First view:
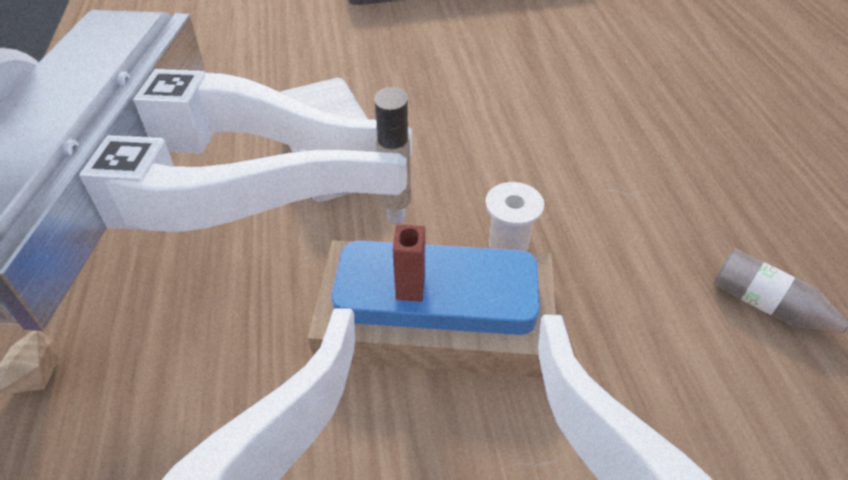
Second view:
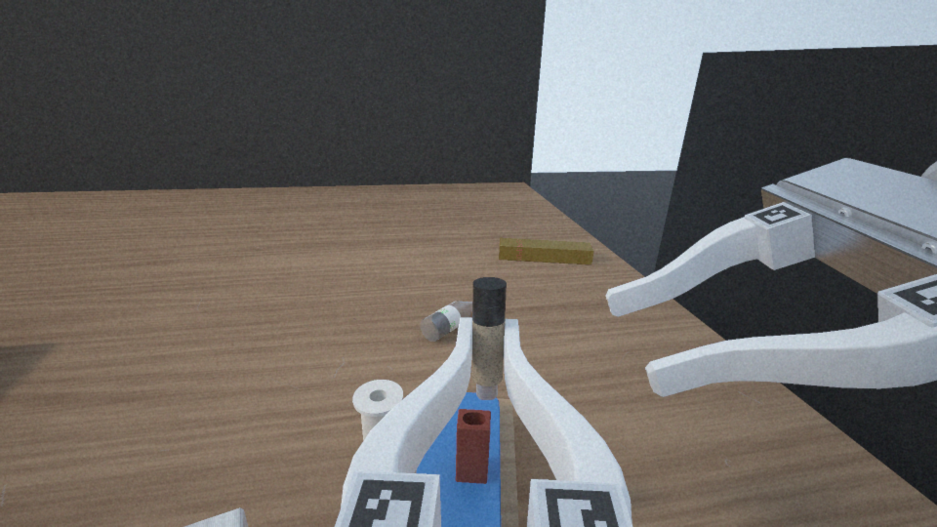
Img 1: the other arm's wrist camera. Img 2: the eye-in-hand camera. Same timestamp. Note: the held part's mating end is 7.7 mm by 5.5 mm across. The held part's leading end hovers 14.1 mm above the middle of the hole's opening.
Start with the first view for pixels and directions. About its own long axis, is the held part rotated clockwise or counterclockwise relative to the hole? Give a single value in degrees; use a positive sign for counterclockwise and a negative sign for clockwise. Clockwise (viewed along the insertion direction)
4.0
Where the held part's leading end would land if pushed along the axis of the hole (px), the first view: (397,246)
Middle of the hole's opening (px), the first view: (408,237)
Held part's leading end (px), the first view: (396,217)
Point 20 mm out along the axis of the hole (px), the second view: (475,375)

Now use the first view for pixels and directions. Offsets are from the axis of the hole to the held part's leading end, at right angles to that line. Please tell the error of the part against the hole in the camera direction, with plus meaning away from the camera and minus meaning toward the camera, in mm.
-3.8 mm

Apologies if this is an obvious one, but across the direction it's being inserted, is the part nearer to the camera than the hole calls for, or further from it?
nearer
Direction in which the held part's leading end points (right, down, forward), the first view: [0.01, 0.69, 0.72]
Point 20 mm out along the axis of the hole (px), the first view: (407,195)
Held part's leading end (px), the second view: (486,395)
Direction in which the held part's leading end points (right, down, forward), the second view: [0.00, 0.91, 0.41]
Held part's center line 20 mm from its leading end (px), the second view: (488,349)

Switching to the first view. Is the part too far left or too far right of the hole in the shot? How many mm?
Left, 3.9 mm

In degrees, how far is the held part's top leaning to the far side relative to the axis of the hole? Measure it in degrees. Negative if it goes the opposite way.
1.5
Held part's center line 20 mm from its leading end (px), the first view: (394,169)
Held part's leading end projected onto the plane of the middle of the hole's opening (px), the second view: (485,425)

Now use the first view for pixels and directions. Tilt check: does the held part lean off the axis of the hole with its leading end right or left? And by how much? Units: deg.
Left, 0.3°
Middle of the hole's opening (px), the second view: (474,418)

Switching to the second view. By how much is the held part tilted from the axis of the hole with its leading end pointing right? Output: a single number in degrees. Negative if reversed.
1.5

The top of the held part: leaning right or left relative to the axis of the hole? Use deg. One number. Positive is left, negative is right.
1.5

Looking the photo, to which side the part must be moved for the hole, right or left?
Left

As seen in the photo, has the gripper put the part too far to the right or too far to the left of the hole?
It has put it too far to the right.
